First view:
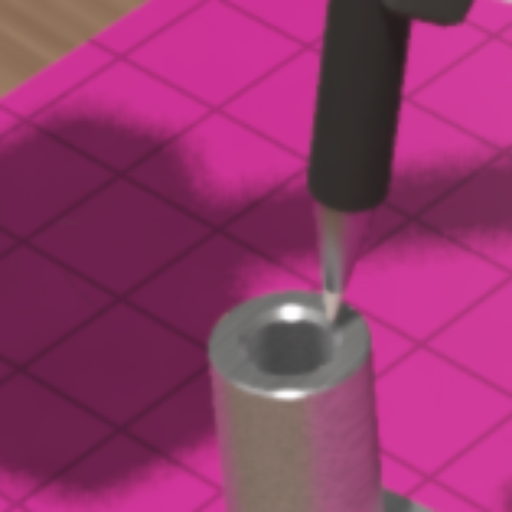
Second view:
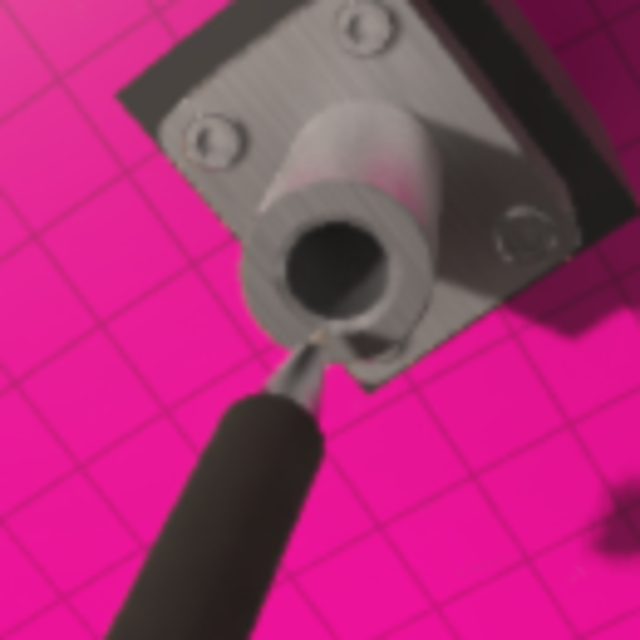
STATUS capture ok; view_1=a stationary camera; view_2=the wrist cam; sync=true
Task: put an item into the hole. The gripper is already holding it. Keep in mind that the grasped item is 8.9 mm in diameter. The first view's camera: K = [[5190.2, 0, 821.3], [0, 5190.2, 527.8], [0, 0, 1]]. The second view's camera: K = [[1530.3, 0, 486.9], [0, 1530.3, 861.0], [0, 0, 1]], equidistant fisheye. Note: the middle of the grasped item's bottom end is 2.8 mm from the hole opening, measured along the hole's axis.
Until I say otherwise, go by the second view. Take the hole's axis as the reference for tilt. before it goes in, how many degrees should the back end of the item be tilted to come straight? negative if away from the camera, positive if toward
+9°
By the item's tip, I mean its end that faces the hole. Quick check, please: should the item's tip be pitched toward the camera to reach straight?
No
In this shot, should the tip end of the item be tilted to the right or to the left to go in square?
It should be tilted to the left.
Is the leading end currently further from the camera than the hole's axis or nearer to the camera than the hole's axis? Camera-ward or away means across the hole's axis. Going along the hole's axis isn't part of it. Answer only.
further
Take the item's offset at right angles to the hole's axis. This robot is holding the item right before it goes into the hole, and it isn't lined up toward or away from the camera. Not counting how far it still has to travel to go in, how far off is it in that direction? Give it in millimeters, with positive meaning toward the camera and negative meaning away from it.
-4.6 mm
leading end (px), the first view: x=330, y=317
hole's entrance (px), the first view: x=290, y=340
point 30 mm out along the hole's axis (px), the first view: x=270, y=123
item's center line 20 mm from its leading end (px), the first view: x=347, y=186
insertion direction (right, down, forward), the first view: [0.00, 0.73, 0.68]
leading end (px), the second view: x=324, y=330
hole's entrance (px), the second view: x=336, y=274
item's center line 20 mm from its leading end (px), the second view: x=272, y=438
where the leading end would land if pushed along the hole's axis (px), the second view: x=327, y=321
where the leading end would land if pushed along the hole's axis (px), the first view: x=332, y=337
